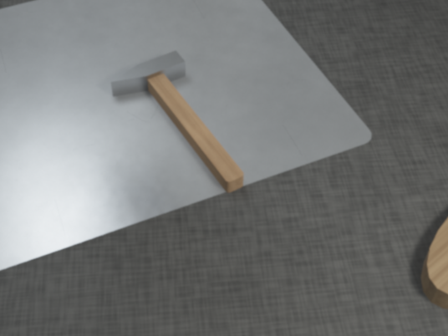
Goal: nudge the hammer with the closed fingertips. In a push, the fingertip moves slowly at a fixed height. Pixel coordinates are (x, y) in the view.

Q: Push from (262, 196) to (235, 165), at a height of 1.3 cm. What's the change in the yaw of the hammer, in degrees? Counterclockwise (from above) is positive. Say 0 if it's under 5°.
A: 0
